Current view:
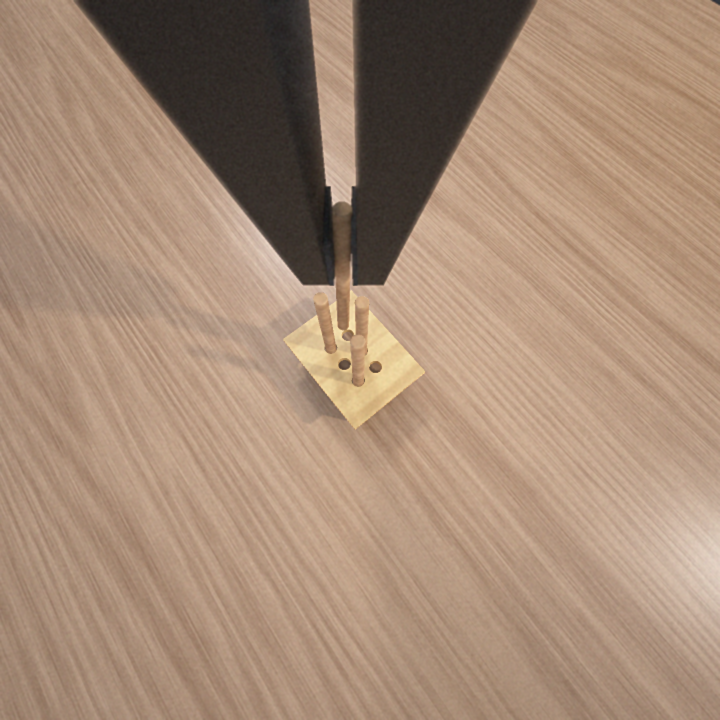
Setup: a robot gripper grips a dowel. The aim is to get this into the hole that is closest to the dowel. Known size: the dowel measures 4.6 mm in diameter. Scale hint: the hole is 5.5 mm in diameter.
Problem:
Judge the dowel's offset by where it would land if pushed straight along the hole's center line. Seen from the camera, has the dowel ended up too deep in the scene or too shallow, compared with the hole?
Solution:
Too shallow
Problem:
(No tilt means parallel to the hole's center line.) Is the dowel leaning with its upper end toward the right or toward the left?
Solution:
Its upper end is leaning toward the right.
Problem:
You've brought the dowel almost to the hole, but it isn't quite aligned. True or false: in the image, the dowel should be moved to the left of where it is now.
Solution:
False
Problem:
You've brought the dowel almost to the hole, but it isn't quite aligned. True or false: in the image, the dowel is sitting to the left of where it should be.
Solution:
True
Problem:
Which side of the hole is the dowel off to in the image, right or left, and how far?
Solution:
Left, 1.5 mm
